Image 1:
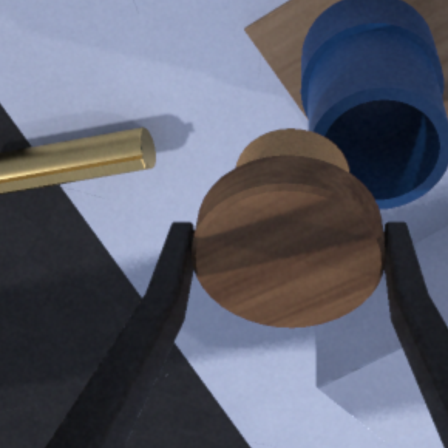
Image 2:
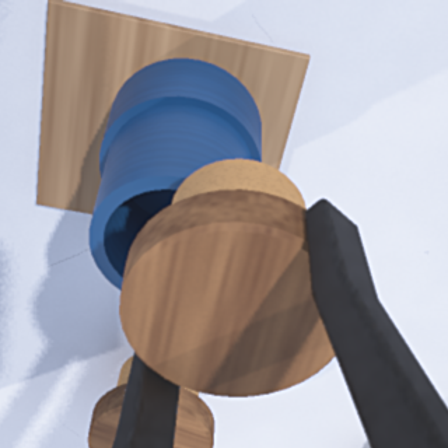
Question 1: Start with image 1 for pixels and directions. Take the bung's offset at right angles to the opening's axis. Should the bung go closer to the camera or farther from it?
Farther

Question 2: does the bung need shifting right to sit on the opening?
yes

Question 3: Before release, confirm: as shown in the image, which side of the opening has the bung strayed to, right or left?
Left
